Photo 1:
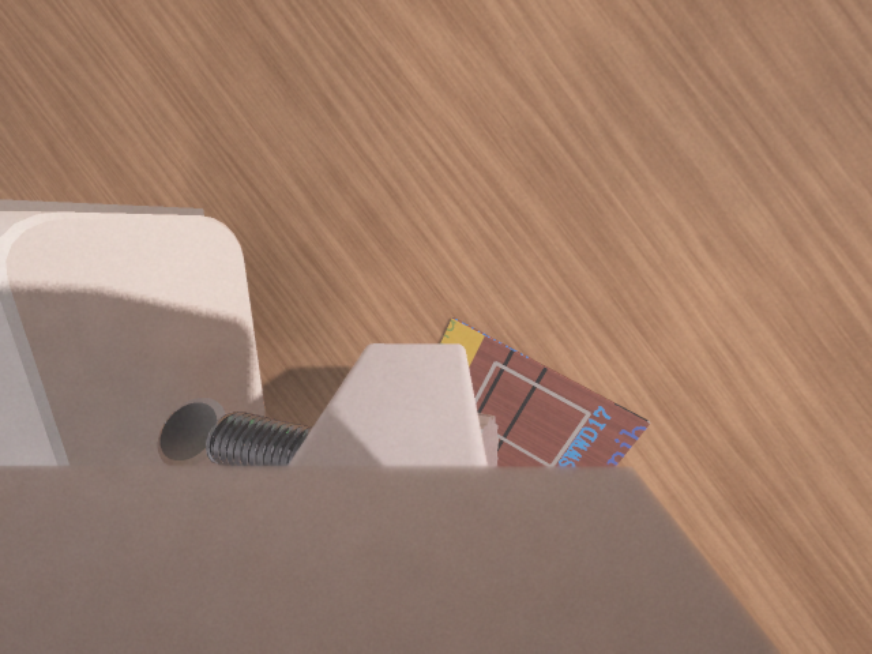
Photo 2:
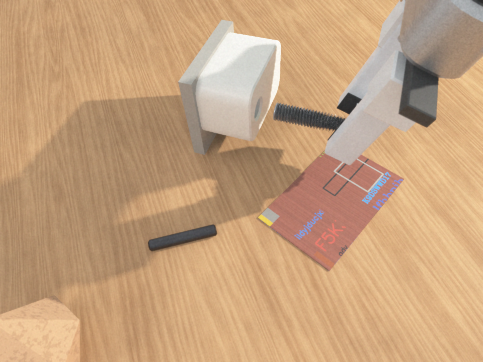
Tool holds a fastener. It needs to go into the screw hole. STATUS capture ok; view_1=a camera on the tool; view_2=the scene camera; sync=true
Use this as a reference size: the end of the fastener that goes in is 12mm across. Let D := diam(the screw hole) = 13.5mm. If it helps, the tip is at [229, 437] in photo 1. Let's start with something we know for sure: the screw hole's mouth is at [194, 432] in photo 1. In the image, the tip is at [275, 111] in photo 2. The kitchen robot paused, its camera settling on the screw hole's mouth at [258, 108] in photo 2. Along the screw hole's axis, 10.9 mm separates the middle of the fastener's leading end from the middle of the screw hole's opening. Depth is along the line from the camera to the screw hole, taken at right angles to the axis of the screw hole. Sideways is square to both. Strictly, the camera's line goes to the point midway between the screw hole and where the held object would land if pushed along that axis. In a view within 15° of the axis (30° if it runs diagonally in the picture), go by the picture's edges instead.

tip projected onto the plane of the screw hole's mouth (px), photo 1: [194, 427]
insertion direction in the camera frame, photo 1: [-0.94, -0.12, 0.32]
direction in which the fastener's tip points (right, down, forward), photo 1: [-0.94, -0.09, 0.32]
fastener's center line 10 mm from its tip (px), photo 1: [264, 445]
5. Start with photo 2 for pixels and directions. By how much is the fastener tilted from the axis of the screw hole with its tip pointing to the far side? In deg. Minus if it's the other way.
-1
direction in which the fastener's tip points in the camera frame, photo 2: [-0.94, -0.24, 0.22]
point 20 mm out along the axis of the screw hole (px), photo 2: [288, 115]
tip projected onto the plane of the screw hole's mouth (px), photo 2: [259, 107]
